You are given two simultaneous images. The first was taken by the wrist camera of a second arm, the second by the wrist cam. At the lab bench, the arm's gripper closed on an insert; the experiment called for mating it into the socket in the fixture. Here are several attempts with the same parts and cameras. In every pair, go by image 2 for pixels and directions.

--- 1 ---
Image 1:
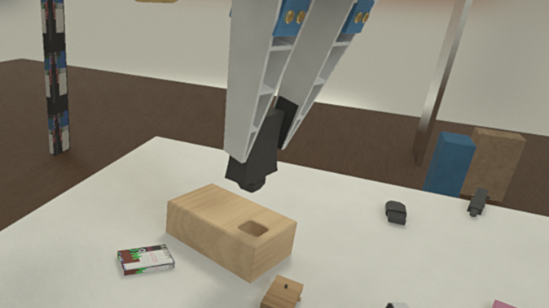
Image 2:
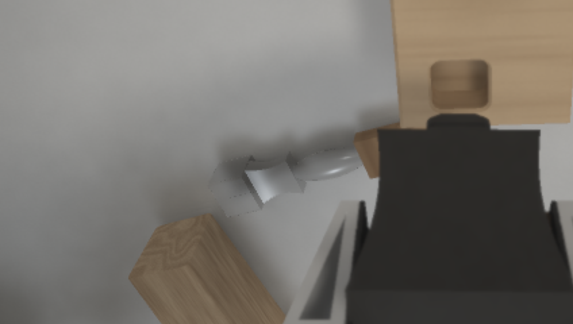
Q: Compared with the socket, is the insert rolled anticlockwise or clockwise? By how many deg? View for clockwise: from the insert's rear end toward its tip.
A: 1 degree clockwise
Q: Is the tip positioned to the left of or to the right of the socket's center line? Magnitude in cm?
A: 0.1 cm left
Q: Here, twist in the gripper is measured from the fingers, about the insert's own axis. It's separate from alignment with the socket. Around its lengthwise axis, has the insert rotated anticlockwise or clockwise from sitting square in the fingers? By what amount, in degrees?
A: 1 degree anticlockwise

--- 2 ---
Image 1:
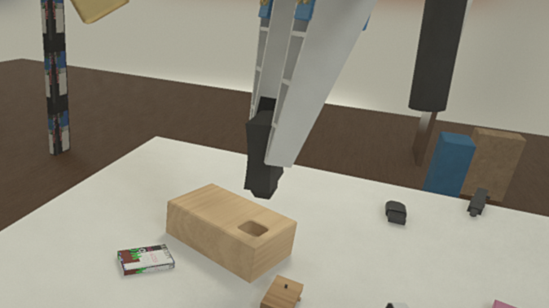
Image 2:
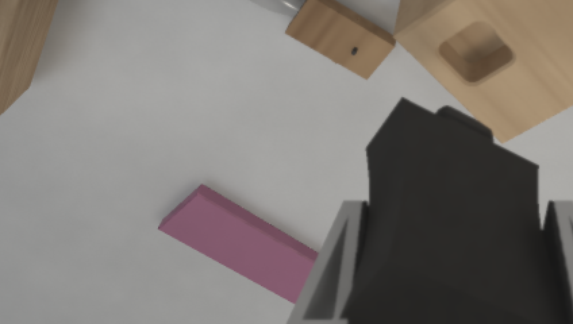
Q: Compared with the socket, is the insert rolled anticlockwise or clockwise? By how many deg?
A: 19 degrees anticlockwise
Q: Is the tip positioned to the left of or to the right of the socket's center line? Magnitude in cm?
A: 0.5 cm left
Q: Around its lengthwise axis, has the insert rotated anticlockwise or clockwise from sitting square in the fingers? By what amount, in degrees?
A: 32 degrees clockwise

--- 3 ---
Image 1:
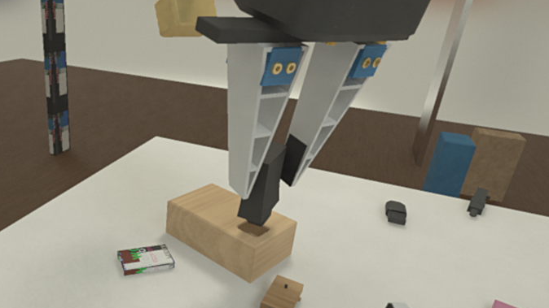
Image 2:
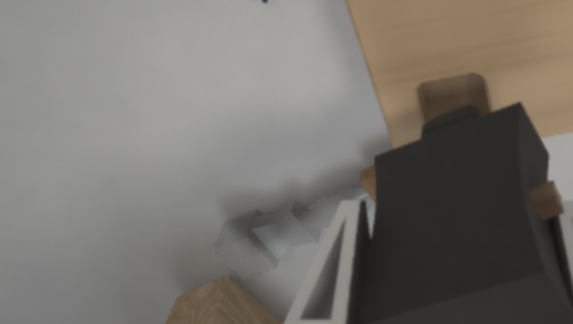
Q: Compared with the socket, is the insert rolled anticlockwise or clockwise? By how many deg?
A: 14 degrees anticlockwise
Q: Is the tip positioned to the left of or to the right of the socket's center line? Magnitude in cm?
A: 0.1 cm right
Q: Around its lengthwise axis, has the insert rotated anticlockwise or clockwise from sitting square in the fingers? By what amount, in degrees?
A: 27 degrees anticlockwise

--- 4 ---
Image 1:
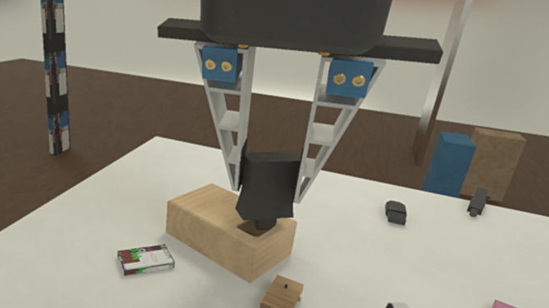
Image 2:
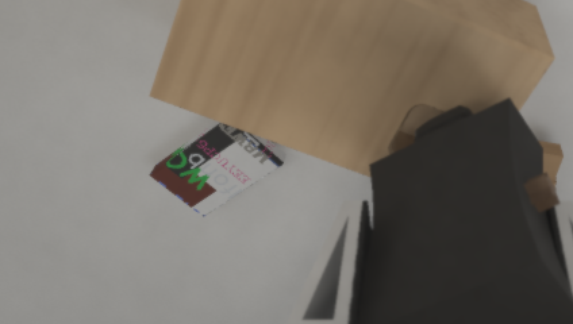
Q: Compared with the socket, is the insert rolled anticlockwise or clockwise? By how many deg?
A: 33 degrees clockwise
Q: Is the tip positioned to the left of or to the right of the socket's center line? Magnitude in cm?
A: 0.5 cm right
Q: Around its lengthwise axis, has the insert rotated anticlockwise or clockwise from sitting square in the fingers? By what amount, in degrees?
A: 31 degrees anticlockwise

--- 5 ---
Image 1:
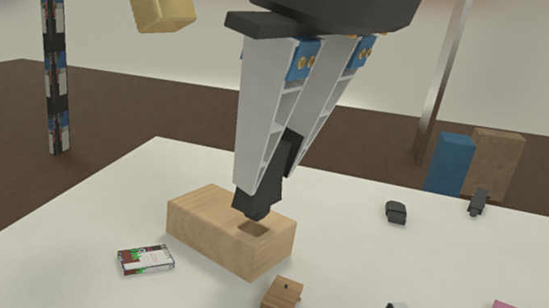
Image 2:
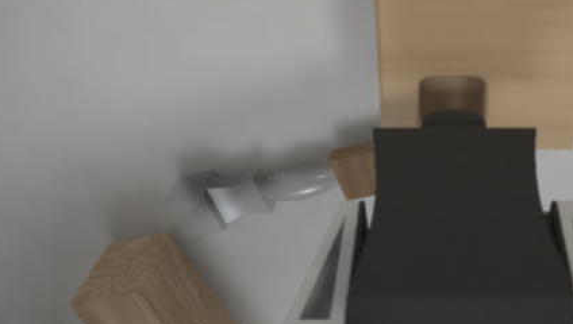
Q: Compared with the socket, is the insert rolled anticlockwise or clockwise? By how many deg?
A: 0 degrees
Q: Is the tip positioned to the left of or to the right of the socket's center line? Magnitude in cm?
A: 0.0 cm
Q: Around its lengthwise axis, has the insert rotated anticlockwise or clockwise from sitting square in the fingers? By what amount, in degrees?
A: 0 degrees
